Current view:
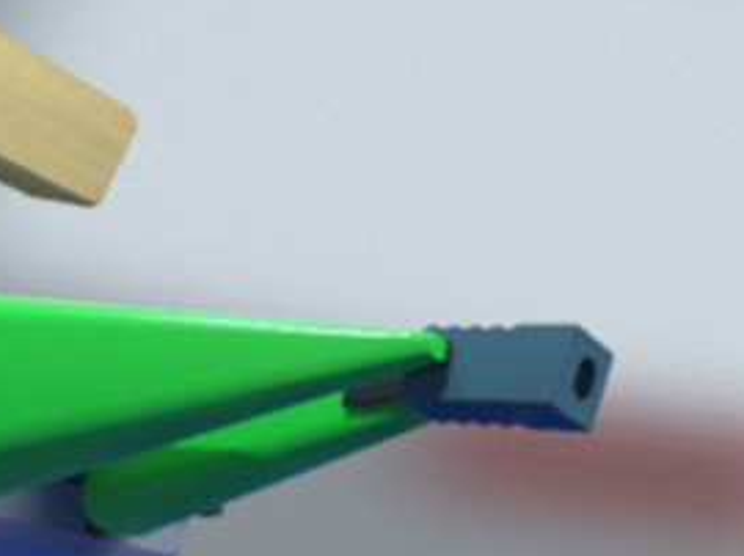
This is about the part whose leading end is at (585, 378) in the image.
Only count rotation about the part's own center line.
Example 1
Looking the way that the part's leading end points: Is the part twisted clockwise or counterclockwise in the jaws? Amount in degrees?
8.4° counterclockwise
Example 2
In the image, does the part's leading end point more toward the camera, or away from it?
Toward
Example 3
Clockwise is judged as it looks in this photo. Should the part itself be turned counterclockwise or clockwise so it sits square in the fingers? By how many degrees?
8.4° counterclockwise
